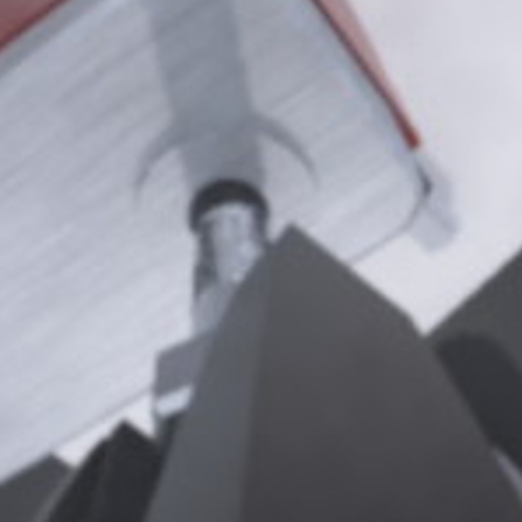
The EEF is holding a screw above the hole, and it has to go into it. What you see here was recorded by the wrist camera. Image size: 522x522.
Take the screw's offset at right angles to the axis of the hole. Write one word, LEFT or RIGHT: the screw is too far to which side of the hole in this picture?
RIGHT
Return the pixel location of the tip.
x=235, y=238
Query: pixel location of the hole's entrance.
x=228, y=216
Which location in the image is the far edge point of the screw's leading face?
x=237, y=273
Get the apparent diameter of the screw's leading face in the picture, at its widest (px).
81
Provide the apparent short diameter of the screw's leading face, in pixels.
70
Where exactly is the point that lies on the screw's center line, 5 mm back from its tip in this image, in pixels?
x=236, y=260
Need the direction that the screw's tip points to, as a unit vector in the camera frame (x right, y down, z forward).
[-0.02, -0.40, 0.92]
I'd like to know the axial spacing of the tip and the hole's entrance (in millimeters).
5
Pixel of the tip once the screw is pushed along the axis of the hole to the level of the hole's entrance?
x=234, y=221
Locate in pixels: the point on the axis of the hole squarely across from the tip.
x=229, y=233
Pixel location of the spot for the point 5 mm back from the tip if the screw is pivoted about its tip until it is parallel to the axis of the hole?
x=237, y=258
